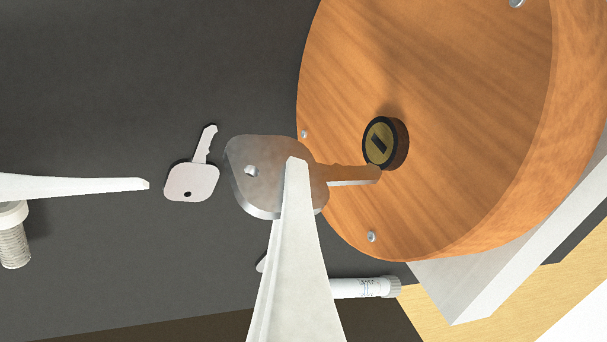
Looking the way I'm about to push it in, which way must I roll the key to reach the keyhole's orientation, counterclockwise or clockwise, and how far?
Counterclockwise, 10°.
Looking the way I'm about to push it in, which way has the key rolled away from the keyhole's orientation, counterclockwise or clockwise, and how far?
Clockwise, 10°.
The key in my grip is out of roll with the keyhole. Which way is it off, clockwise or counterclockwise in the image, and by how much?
Clockwise, by 10°.
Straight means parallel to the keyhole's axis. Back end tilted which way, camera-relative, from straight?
Toward the camera.
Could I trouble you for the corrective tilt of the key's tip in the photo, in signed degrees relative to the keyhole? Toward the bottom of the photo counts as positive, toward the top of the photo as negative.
+2°
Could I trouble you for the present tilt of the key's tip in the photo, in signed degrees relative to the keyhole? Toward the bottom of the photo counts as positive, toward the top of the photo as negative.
-2°
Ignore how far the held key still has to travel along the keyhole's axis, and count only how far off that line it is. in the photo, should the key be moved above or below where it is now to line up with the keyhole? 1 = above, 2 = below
1
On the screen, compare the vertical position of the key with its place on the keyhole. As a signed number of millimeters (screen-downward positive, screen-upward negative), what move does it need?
-9.0 mm
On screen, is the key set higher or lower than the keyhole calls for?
lower
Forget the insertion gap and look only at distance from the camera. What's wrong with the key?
Too close to the camera.
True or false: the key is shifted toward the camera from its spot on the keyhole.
True
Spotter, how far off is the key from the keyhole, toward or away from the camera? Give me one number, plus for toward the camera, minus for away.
+7.2 mm
